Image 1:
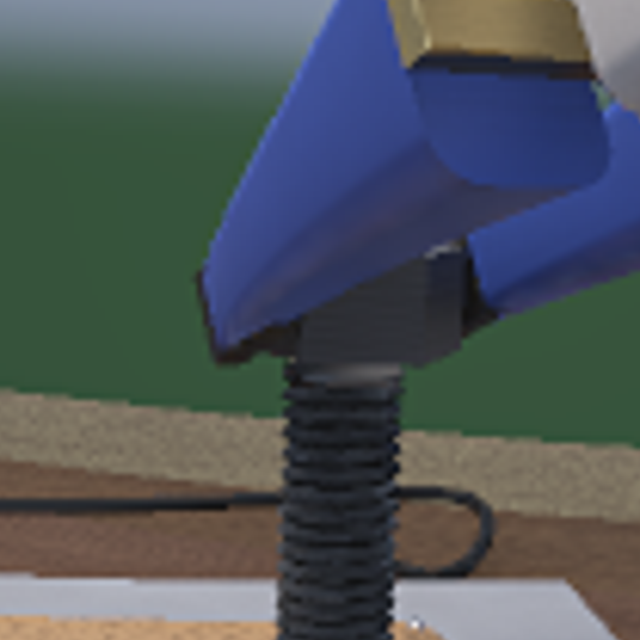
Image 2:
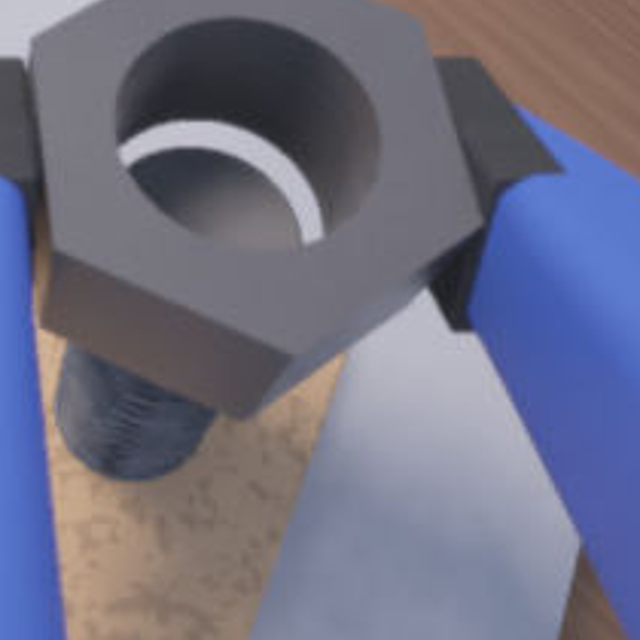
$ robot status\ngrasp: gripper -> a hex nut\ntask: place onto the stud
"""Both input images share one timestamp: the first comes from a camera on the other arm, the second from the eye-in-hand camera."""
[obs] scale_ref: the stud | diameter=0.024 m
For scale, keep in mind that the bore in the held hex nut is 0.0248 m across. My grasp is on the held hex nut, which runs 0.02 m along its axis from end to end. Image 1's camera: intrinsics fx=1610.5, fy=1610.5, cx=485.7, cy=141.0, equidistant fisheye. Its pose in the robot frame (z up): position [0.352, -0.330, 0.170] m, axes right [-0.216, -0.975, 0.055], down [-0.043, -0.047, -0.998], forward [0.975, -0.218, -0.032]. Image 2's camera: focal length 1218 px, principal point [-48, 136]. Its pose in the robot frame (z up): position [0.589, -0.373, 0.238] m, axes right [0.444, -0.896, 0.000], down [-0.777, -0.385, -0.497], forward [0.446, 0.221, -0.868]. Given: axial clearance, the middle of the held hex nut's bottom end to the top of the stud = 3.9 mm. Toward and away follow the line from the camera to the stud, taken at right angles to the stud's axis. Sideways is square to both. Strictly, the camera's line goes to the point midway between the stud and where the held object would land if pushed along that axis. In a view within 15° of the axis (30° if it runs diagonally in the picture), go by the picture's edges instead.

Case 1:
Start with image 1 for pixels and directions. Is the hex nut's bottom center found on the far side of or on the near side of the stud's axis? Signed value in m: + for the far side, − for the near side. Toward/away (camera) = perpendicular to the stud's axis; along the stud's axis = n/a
-0.0003
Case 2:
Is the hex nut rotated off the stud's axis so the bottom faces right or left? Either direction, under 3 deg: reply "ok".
ok
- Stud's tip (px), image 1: [344, 367]
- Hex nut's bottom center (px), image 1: [346, 347]
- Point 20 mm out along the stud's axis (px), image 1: [349, 263]
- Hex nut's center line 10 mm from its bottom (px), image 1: [349, 295]
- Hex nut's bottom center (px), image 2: [206, 220]
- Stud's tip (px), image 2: [199, 233]
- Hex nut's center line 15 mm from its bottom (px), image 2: [235, 154]
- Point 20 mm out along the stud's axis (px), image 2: [236, 144]
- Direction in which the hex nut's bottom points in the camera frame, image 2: [-0.01, 0.49, 0.87]
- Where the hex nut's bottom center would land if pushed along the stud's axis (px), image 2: [199, 236]
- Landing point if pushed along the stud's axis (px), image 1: [345, 367]
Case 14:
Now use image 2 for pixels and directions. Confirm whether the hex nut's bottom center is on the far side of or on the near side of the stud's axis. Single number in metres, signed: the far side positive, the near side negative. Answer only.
-0.0003
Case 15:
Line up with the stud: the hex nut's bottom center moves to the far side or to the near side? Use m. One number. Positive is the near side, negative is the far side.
-0.0003
